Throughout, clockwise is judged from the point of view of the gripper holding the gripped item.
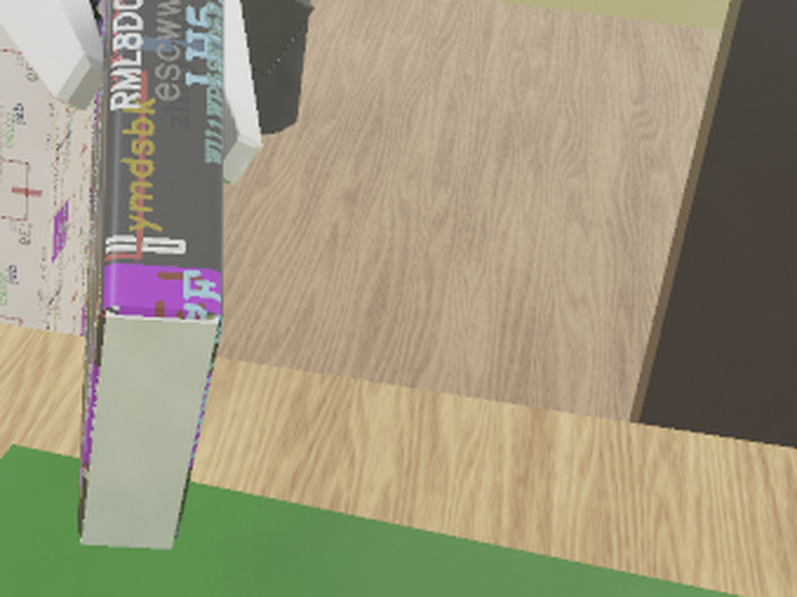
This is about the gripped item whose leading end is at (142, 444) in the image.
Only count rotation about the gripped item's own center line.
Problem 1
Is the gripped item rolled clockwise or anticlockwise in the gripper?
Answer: clockwise
